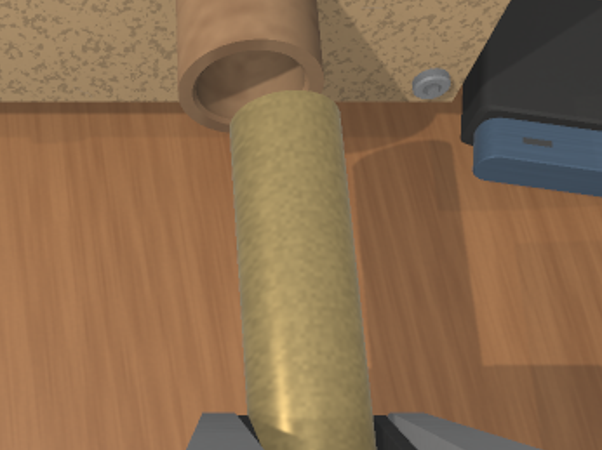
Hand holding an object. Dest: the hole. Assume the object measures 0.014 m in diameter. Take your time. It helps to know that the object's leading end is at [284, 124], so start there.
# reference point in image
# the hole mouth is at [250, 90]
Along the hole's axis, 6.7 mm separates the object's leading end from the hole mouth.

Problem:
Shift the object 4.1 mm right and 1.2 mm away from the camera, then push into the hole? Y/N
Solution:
No. That move goes the wrong way. Move the object 4.1 mm left and 1.2 mm away from the camera. Then push it straight in.
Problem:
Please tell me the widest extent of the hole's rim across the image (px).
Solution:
109 px
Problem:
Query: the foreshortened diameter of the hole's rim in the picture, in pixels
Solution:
69 px
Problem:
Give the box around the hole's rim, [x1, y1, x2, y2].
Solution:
[196, 53, 305, 123]
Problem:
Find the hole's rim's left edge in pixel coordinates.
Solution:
[196, 96]
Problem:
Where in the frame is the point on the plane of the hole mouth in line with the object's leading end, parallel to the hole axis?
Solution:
[281, 80]
